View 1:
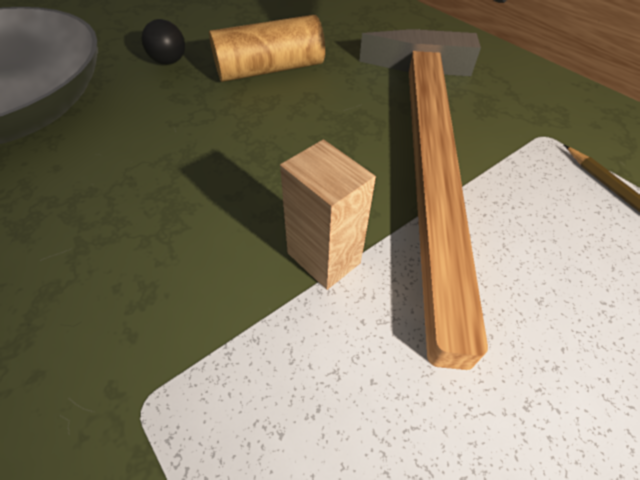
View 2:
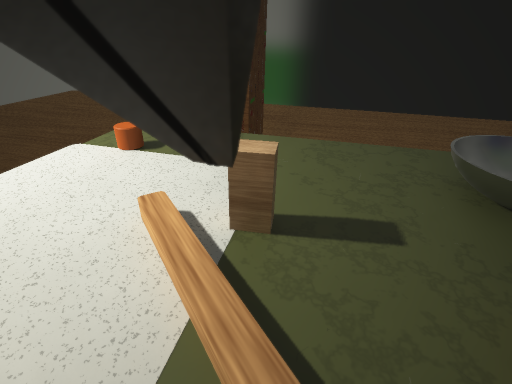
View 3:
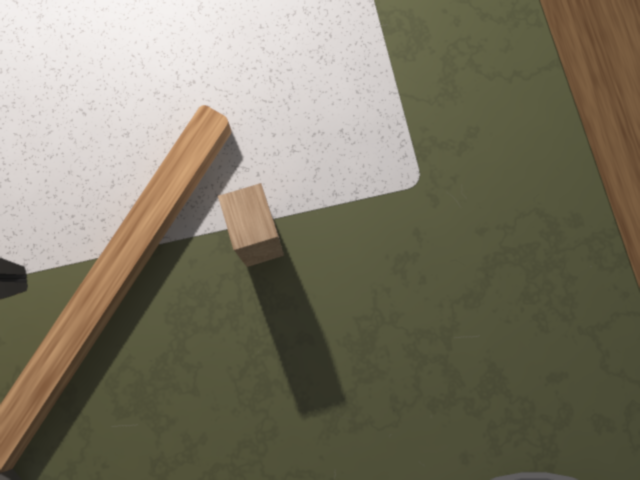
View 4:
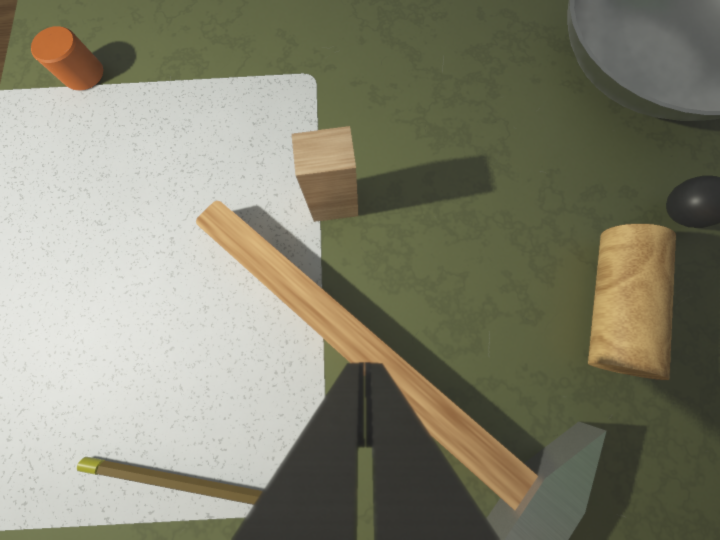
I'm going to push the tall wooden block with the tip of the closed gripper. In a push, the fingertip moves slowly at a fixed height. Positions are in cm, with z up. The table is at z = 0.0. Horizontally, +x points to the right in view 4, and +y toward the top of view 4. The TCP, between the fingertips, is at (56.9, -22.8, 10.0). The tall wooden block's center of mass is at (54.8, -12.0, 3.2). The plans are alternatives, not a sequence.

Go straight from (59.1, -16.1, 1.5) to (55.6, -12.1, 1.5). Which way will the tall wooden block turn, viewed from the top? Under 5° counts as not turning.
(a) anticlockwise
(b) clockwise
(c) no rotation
a

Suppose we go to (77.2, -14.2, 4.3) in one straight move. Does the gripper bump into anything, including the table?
No.

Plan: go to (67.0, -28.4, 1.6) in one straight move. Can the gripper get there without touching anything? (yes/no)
no
